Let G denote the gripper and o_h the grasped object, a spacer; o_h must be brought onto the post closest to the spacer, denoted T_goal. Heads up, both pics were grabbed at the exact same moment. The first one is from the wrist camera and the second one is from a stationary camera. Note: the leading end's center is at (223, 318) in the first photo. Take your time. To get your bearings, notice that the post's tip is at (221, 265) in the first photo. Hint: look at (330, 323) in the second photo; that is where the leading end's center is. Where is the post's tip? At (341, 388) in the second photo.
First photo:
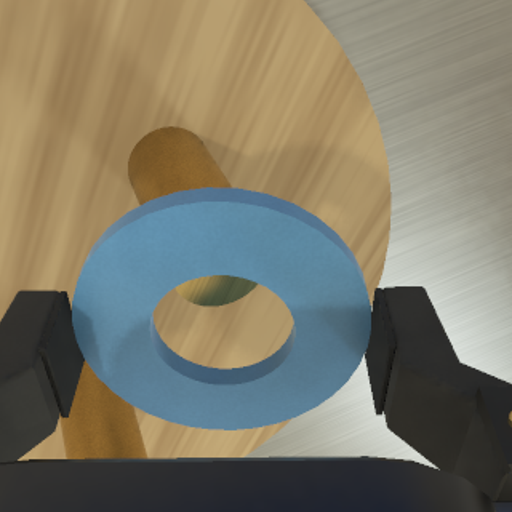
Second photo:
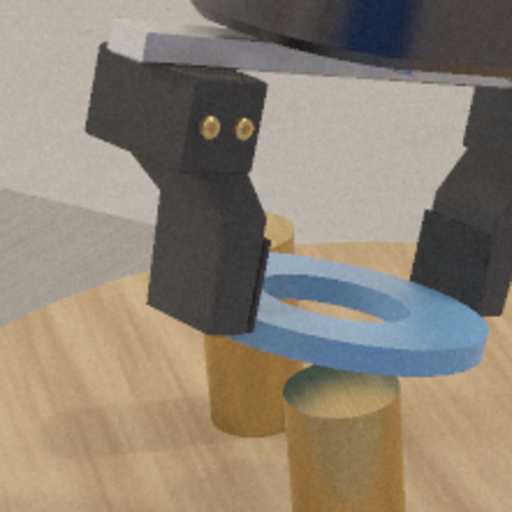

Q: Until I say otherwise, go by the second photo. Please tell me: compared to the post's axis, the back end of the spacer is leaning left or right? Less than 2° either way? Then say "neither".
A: right
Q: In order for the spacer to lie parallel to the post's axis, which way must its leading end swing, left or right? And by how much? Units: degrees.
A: right, 15°
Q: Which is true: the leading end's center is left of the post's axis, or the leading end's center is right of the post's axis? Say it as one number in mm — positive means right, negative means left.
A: -1.6
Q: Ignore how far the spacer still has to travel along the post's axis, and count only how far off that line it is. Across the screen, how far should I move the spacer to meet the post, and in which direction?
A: 1.6 mm to the right
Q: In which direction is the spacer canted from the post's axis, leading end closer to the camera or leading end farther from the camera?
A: closer
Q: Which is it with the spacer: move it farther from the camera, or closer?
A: Move it closer to the camera, 6.7 mm.
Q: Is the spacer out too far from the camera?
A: Yes
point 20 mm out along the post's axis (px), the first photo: (249, 317)
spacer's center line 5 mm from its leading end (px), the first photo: (222, 332)
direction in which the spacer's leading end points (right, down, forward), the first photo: [0.00, -0.69, 0.73]
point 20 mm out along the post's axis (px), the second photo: (336, 301)
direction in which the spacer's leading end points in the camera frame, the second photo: [-0.21, 0.95, 0.23]
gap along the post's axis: 11.6 mm
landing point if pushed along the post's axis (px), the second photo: (333, 372)
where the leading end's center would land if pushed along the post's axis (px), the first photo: (209, 288)
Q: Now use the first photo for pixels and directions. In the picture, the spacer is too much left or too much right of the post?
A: Too much left
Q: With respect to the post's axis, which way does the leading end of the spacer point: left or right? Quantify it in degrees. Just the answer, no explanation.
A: right, 18°
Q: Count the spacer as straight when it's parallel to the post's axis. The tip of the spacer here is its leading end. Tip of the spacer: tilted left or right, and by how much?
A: Right by 18°
